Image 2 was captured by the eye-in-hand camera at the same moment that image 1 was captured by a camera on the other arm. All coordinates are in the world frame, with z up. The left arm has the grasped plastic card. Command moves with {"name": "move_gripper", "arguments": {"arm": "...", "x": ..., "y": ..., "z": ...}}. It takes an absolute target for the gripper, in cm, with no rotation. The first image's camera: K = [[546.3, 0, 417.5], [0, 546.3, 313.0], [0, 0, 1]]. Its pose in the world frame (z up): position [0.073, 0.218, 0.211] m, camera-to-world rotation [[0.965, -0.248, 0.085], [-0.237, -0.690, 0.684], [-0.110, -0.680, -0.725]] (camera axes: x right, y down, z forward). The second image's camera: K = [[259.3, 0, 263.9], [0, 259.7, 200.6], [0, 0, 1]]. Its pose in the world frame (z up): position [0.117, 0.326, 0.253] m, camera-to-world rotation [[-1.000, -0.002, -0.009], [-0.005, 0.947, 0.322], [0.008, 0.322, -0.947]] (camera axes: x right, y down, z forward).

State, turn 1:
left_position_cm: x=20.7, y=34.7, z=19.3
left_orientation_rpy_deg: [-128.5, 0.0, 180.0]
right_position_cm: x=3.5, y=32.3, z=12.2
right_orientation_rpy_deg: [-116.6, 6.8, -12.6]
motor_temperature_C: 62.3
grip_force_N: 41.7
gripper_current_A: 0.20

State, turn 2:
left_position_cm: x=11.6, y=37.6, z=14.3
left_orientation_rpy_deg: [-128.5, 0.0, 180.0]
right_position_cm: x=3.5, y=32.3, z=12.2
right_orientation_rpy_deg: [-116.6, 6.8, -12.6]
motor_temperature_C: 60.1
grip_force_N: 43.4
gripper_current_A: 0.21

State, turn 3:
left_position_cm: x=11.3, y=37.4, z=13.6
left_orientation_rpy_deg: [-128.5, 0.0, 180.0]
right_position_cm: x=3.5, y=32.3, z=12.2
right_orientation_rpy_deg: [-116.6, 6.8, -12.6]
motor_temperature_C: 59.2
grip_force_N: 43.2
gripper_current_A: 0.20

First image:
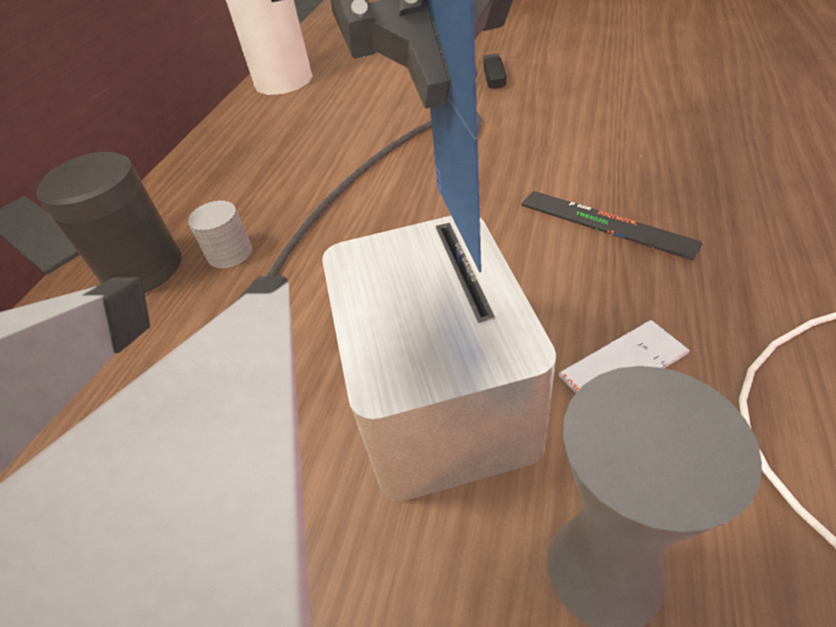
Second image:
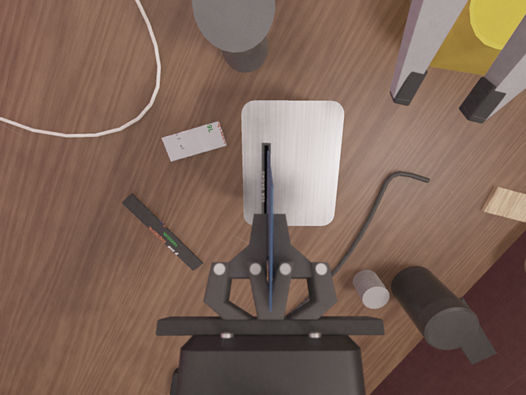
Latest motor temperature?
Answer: 59.2 C
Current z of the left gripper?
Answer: 13.6 cm
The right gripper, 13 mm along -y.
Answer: {"name": "move_gripper", "arguments": {"arm": "right", "x": 3.5, "y": 31.0, "z": 12.2}}
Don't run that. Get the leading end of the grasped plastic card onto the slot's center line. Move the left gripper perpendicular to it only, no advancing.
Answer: {"name": "move_gripper", "arguments": {"arm": "left", "x": 11.4, "y": 37.4, "z": 13.6}}
